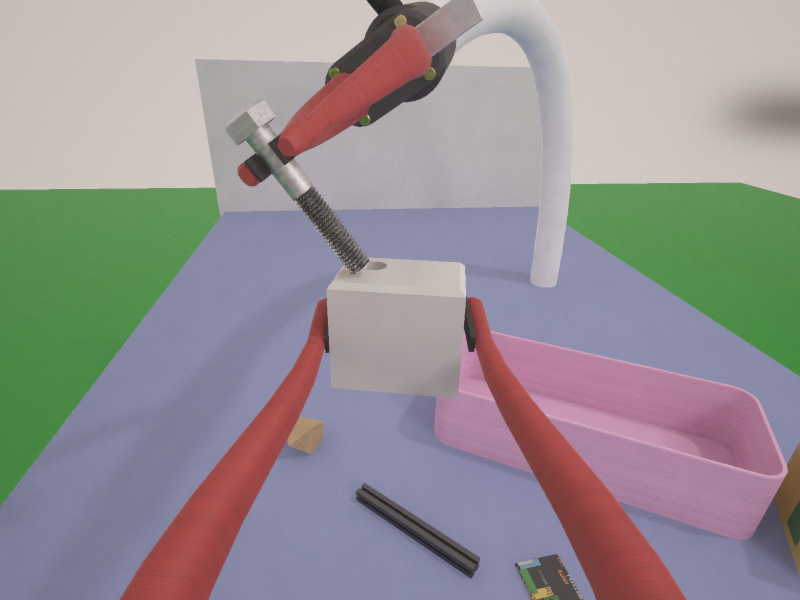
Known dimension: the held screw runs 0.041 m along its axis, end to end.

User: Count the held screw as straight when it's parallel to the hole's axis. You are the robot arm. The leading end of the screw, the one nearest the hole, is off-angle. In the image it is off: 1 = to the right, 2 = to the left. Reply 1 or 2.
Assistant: 1
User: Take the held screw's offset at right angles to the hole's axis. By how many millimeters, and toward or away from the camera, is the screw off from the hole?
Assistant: 6.4 mm toward the camera.
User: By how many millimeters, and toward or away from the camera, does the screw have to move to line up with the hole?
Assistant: 6.4 mm away from the camera.
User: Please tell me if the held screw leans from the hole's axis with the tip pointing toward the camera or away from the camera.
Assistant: Away
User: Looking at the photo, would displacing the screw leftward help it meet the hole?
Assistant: No
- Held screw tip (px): [360, 267]
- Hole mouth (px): [373, 265]
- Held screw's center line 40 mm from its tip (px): [246, 118]
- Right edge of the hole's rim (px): [387, 265]
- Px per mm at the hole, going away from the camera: 1.3
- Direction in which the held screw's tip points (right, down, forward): [0.55, 0.74, 0.39]
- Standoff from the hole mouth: 1.7 mm
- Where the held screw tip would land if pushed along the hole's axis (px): [360, 274]
